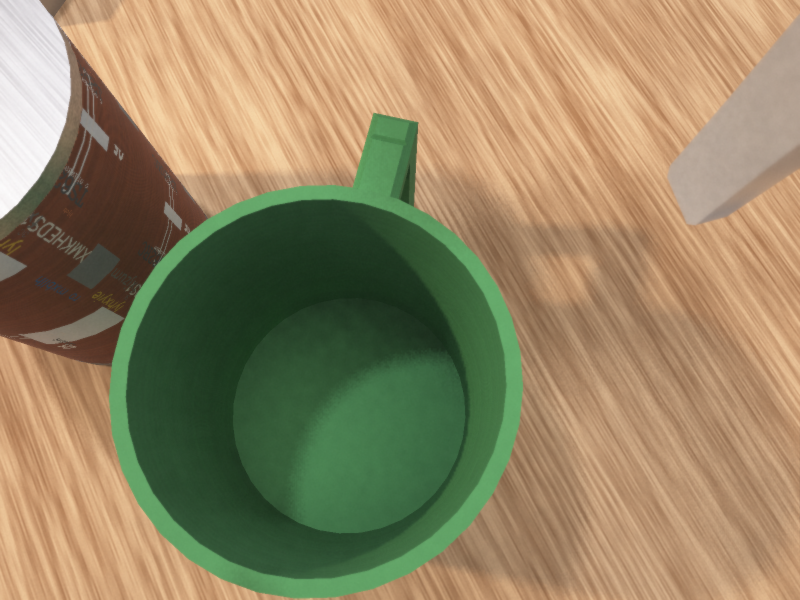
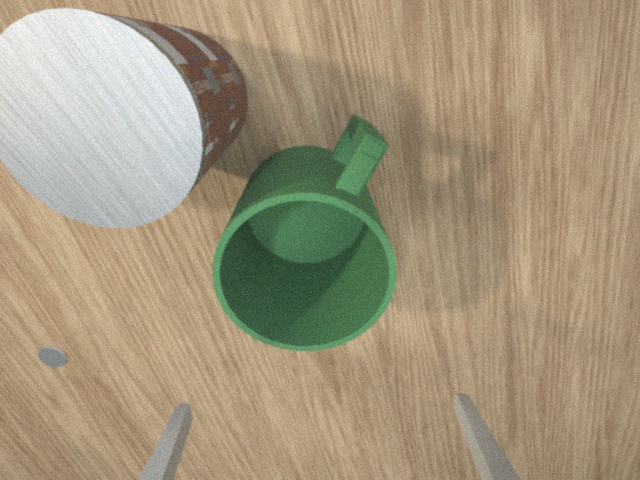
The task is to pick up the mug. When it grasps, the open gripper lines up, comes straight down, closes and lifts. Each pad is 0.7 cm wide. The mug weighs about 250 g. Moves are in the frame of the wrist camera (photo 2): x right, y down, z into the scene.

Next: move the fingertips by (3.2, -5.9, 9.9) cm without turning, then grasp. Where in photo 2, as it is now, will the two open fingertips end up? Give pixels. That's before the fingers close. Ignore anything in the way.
(303, 231) and (450, 227)

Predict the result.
It's held firmly, and lifts cleanly.
